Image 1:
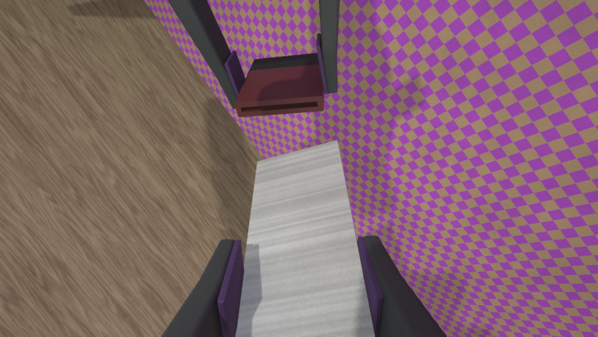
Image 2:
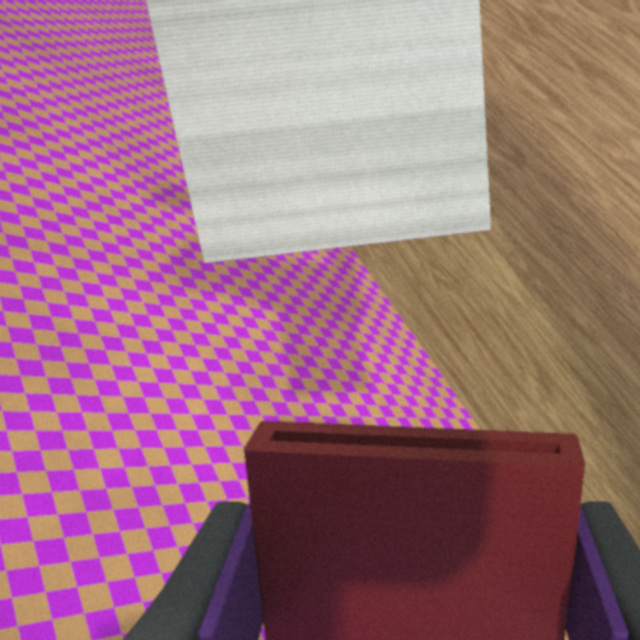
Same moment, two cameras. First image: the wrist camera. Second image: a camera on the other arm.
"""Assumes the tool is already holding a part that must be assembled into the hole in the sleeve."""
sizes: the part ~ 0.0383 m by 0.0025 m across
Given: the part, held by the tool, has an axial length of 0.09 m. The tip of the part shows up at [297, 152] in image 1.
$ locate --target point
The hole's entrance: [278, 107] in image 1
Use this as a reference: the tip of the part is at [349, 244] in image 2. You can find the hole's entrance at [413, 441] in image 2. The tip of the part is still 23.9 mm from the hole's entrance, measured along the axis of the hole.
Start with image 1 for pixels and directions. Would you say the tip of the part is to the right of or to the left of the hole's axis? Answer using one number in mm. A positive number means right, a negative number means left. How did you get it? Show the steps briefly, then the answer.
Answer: Leading end at [297, 152], hole at [278, 107]
Gap along the axis ≈ 23.9 mm
Pushed straight in, it lands at [300, 123]
Its miss has a component of 24.5 px right
Scale that way ≈ 1.98 px/mm
Offset = 24.5 / 1.98 = 12.4 mm
So: 12.4
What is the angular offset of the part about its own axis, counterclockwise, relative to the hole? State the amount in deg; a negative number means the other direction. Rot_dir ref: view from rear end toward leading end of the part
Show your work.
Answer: Across its leading end, its midline runs from [258, 163] to [337, 142]
Matched to the hole, that would run from [256, 157] to [338, 148]
So it's rolled about 10° counterclockwise
So: 10
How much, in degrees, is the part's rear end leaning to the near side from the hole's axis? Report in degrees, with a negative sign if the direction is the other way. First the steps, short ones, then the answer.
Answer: If it were straight, the part would be seen about 39° from end-on
It's seen about 38° from end-on
Its rear end leans 39 - 38 = 1° to the near side, so its leading end points to the far side
So: 1
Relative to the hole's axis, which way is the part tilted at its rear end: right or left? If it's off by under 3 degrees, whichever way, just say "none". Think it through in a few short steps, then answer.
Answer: Leading end at [297, 152]
50 mm back along its center line: [299, 243]
If it were straight, that would be at [285, 245]
The difference has a component of 13.0 px right
At about 2.95 px/mm, that's 13.0 / 2.95 = 4.4 mm
Its rear end leans asin(4.4 / 50) = 5° that way, so its leading end points left
So: Right
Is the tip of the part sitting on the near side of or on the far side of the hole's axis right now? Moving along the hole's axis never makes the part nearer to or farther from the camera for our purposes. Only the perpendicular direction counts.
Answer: Far side
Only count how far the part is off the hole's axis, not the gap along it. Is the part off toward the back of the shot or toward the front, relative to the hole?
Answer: Toward the back
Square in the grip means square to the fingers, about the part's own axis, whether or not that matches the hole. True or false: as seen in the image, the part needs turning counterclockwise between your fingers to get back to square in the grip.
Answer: False
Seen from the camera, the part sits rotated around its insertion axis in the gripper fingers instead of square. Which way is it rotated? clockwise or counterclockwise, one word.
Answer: counterclockwise
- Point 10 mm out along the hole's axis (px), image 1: [276, 118]
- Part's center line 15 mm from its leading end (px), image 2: [333, 128]
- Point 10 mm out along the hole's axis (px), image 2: [413, 373]
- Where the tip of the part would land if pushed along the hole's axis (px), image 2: [355, 403]
